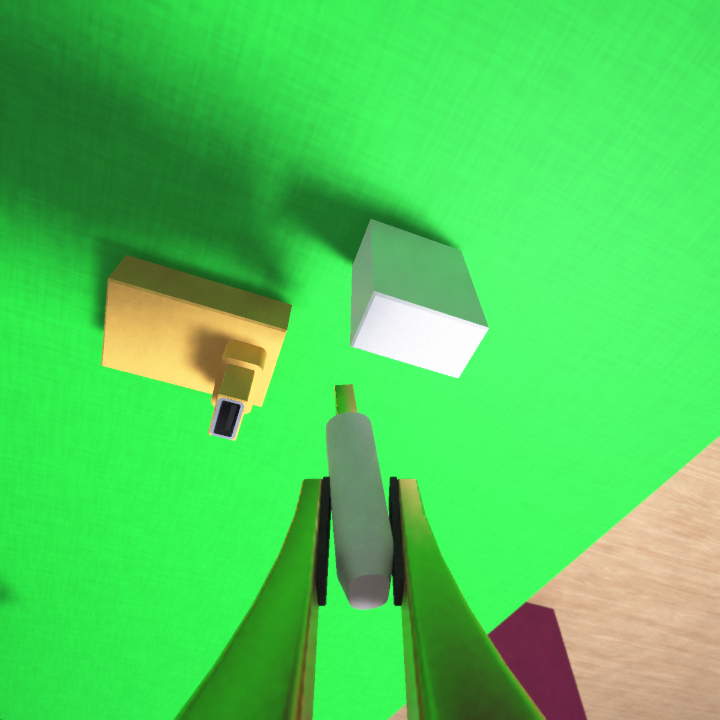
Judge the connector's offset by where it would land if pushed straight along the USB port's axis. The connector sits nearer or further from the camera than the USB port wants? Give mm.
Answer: Nearer, 14.7 mm.

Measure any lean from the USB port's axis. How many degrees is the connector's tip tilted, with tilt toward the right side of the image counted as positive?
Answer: -6°

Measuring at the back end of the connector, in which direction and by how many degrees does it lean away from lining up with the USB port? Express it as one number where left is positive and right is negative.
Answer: -6°

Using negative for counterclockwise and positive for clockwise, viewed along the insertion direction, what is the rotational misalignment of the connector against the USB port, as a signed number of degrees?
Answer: -20°

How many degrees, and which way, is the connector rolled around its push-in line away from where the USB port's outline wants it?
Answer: 20° counterclockwise.

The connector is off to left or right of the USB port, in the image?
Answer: Right

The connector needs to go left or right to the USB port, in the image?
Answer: Left

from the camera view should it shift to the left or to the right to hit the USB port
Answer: to the left
